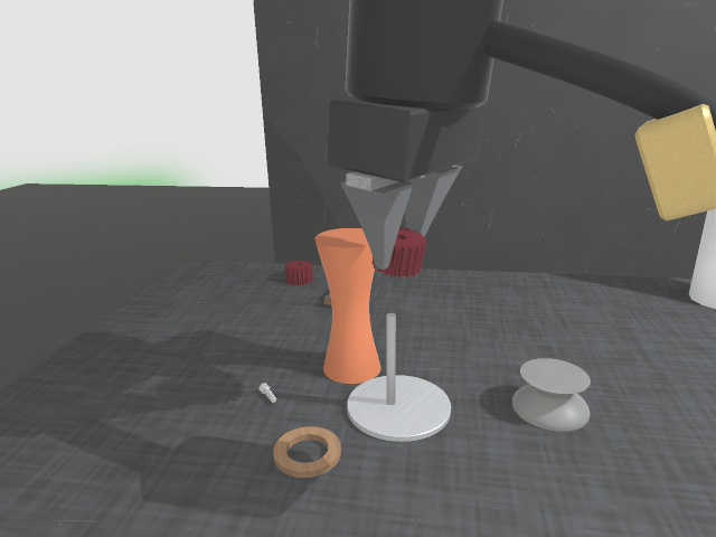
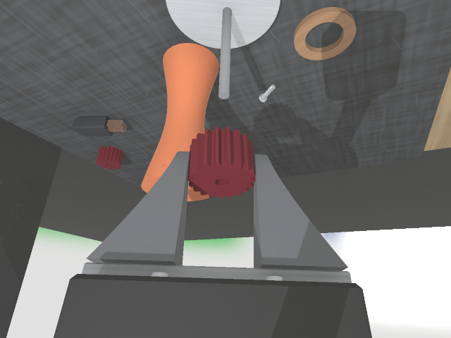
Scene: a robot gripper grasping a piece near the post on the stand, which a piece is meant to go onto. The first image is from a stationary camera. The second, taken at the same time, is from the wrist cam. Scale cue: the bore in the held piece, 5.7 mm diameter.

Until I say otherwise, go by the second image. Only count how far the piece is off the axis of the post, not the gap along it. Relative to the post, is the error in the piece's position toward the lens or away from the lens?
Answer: Toward the lens

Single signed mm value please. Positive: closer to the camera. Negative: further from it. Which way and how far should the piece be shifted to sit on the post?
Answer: -3.4

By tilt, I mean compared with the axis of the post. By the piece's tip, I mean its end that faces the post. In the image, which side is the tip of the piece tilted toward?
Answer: Left

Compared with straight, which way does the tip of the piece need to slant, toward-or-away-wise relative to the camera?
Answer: Toward the camera
